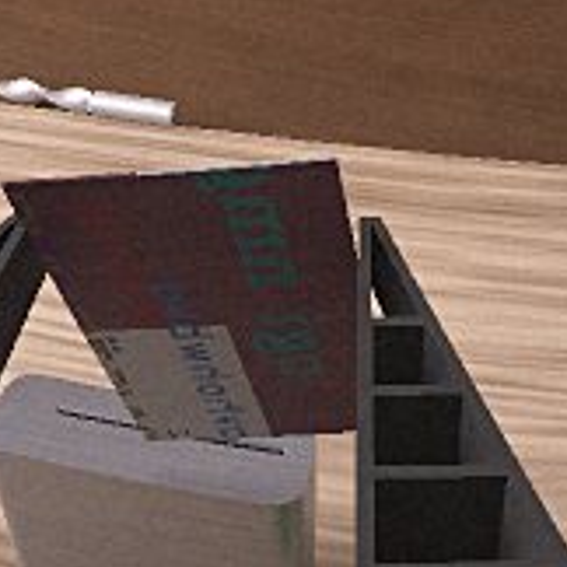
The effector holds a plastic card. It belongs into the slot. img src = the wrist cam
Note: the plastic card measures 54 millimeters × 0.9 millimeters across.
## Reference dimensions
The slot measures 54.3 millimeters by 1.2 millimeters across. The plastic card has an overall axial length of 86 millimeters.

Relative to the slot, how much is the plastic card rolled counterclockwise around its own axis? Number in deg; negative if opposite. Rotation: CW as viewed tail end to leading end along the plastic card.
8.6

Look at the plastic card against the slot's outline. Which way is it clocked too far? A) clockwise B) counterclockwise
B

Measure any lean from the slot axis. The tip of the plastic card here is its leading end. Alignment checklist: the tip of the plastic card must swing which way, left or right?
left

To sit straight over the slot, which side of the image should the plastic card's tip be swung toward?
Left

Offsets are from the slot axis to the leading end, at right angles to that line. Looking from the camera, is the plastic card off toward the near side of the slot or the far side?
Near side

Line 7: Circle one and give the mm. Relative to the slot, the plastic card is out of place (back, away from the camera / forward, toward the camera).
Forward, toward the camera, 14 mm

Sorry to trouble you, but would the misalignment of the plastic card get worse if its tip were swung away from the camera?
Yes
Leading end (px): x=268, y=435
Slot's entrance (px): x=167, y=431
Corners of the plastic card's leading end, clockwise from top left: x=154, y=437, x=387, y=426, x=387, y=430, x=153, y=440
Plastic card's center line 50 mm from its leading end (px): x=213, y=306
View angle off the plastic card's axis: 30.0°
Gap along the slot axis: 0.011 m
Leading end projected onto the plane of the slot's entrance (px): x=269, y=469
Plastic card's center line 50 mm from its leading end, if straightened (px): x=263, y=250
